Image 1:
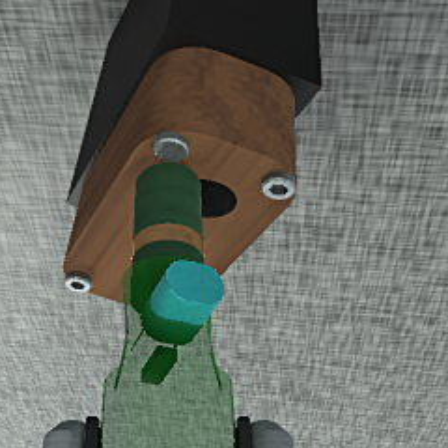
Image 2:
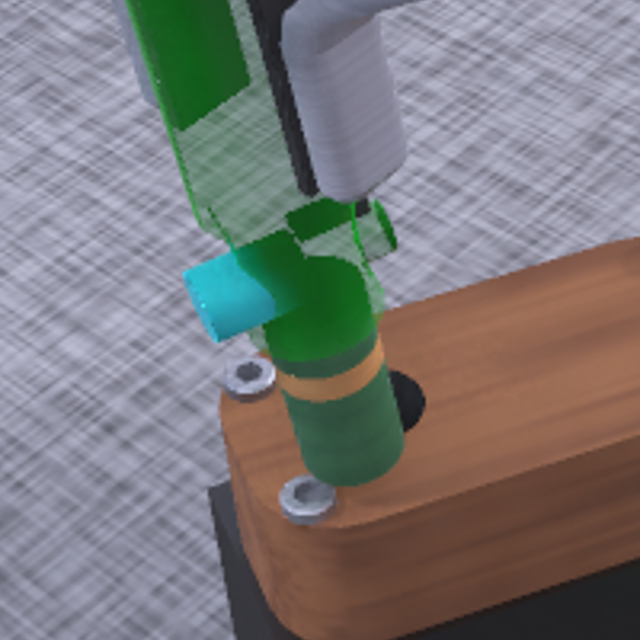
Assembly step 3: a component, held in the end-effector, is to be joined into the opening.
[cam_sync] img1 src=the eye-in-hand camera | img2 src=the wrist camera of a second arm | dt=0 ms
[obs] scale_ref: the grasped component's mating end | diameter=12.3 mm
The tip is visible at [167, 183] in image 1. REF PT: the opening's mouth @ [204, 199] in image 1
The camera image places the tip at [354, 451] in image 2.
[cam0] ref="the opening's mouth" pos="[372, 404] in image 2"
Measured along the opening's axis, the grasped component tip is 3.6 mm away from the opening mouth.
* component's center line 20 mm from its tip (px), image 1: [167, 276]
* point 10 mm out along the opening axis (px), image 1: [200, 243]
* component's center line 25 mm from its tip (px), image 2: [308, 288]
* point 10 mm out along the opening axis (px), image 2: [367, 344]
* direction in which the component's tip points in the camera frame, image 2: [0.21, 0.65, 0.73]
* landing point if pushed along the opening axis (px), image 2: [356, 472]
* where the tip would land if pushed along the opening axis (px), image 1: [170, 167]
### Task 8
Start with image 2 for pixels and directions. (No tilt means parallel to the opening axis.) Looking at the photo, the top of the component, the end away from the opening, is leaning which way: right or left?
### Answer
left
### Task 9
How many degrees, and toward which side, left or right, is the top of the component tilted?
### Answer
7 degrees, left
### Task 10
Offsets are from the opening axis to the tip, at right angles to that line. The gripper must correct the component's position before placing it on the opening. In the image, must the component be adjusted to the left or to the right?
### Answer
To the right
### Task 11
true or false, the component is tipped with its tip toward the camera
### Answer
true
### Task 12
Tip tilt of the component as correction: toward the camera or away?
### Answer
As correction, the tip should be tilted 3° away from the camera.
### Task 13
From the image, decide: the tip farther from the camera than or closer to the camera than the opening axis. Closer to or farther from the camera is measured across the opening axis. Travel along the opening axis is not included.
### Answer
closer
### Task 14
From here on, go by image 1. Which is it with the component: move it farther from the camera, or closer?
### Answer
Move it farther from the camera, 9 mm.
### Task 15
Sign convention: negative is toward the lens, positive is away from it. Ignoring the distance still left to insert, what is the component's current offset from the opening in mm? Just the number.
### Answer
-9
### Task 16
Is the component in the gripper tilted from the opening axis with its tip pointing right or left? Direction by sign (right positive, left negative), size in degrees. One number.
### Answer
-6
